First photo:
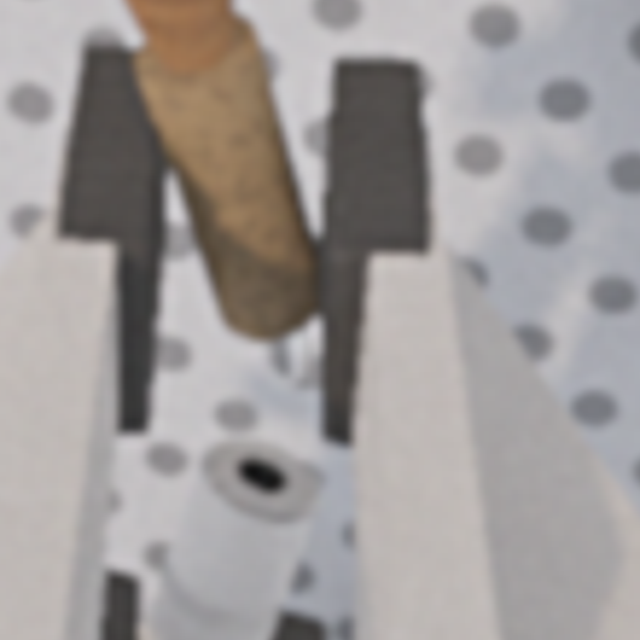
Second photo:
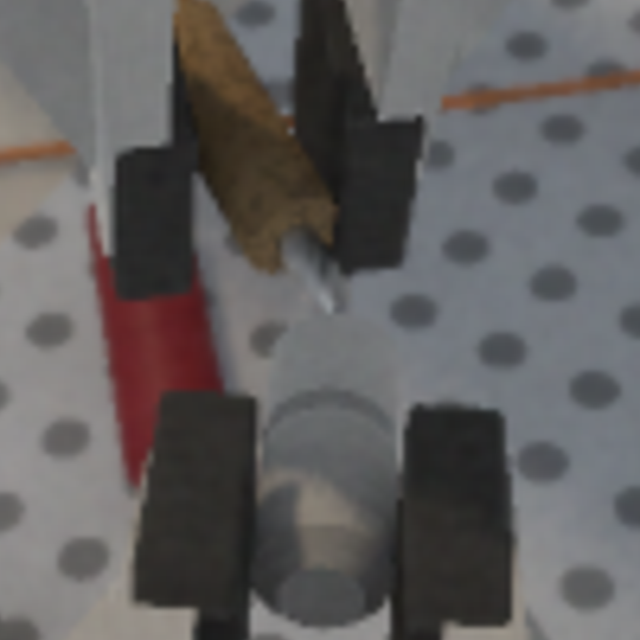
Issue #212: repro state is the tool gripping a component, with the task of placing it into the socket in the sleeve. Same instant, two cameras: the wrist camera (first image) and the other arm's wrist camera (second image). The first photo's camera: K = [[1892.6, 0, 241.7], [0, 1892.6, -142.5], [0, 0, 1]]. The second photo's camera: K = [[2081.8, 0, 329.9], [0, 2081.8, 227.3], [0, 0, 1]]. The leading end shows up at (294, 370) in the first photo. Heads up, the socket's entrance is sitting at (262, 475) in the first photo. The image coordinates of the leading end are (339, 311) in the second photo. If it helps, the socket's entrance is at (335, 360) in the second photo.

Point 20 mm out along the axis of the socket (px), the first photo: (343, 249)
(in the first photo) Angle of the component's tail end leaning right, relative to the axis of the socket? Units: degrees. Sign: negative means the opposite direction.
-24
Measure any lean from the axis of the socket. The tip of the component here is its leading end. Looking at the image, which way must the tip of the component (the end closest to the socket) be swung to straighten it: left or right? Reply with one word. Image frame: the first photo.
left
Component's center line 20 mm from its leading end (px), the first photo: (236, 176)
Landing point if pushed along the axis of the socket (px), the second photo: (334, 380)
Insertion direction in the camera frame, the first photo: [-0.29, 0.91, 0.30]
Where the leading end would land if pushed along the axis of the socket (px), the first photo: (262, 460)
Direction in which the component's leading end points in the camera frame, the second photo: [0.44, 0.72, -0.54]
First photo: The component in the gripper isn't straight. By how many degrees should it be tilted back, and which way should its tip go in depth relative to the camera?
23°, tip toward the camera
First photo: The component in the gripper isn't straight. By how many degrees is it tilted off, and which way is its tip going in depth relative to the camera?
23°, tip away from the camera
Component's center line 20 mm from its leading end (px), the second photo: (232, 130)
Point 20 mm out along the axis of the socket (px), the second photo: (344, 204)
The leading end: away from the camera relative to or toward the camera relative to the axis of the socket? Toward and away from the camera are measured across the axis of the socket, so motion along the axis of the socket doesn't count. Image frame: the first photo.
Away
